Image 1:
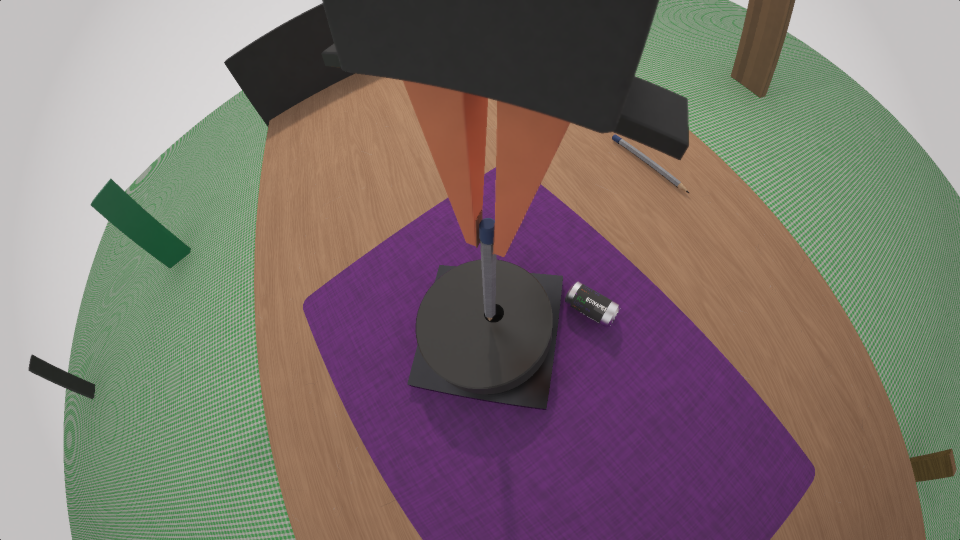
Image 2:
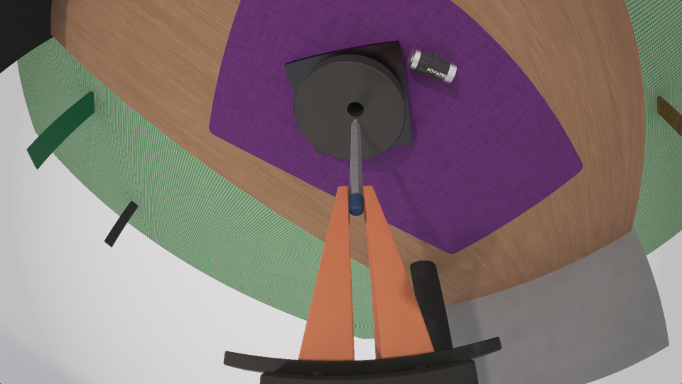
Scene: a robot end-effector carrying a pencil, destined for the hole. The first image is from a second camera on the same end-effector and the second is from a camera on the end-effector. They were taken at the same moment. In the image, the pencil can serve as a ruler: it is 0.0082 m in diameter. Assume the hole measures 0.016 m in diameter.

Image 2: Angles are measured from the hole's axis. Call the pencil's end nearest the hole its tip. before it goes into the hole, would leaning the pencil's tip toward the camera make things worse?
no

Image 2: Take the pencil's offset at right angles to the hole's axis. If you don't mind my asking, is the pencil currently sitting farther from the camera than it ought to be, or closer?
farther

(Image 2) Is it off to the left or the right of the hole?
right

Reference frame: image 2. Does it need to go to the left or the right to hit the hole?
left

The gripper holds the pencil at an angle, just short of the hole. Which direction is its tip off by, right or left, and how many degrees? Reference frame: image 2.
Left, 6 degrees

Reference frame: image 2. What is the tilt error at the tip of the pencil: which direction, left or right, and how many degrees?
Left, 6°
